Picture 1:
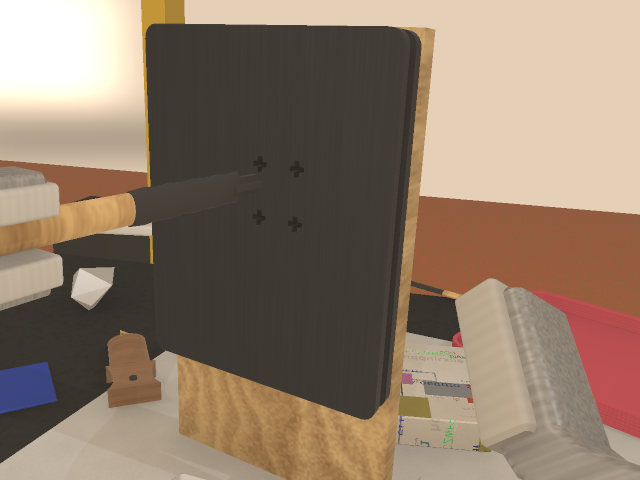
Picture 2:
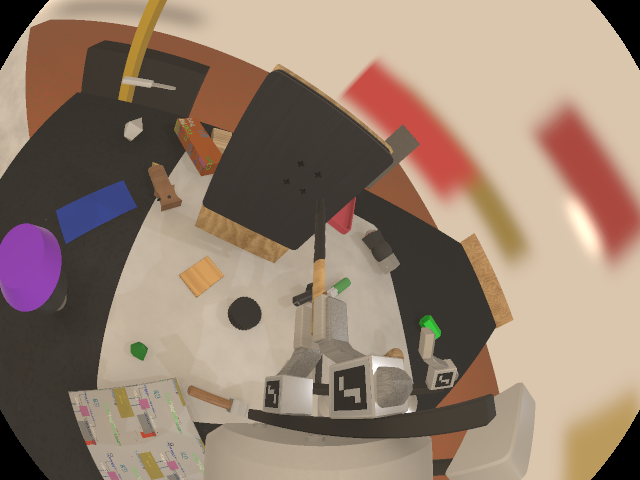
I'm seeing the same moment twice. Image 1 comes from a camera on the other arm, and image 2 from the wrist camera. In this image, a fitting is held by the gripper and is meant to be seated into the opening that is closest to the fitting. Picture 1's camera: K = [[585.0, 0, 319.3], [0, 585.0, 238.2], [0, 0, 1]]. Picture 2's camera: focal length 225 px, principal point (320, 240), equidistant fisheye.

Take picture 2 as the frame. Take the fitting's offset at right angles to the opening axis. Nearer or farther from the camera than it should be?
farther
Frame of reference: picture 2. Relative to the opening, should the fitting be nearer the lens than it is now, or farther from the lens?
Nearer
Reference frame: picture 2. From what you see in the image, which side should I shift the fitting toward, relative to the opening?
The left
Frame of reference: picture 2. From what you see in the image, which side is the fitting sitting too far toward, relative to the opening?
The right
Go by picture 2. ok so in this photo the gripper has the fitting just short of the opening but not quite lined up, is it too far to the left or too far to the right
too far to the right
